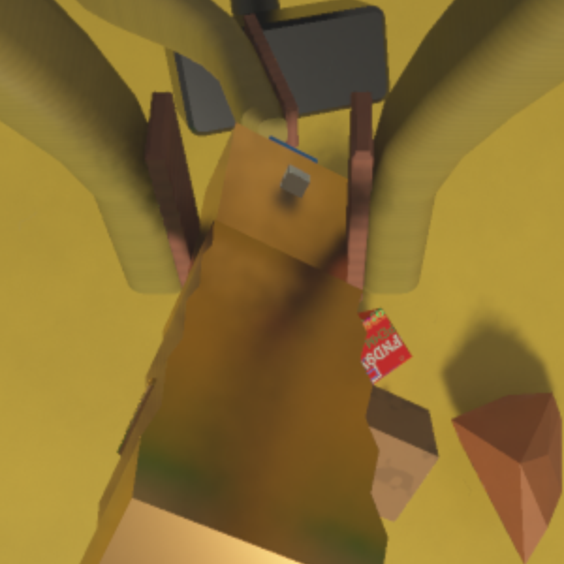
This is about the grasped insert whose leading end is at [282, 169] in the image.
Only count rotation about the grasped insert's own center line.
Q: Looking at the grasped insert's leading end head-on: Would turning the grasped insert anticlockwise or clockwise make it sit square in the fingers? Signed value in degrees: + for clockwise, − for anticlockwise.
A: +27
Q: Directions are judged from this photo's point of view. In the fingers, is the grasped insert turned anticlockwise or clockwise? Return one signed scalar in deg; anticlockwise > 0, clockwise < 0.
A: -27
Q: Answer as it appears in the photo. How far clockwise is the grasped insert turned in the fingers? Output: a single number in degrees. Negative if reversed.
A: +27
